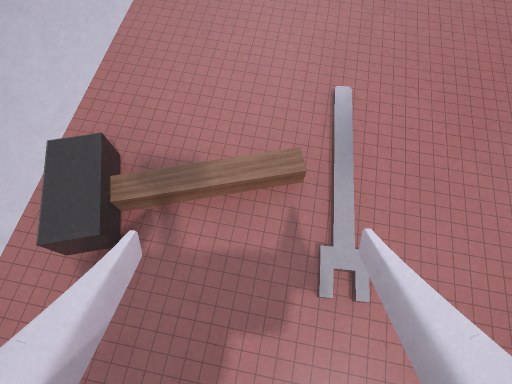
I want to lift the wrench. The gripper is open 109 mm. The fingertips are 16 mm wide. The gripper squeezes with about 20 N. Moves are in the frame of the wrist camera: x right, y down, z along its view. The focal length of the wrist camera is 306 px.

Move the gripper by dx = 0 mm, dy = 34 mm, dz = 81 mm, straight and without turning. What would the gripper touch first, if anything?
The wrench

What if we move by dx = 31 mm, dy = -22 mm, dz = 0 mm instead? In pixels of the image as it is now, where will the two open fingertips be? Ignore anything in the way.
[203, 198] and [424, 196]

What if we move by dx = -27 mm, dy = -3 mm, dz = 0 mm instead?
[84, 237] and [305, 234]

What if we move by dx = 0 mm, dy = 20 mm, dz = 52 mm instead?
[169, 259] and [333, 257]

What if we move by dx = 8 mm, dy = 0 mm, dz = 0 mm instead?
[156, 242] and [377, 240]

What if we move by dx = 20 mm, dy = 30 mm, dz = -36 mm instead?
[155, 338] and [445, 335]

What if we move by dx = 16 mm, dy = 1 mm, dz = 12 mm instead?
[178, 241] and [382, 239]
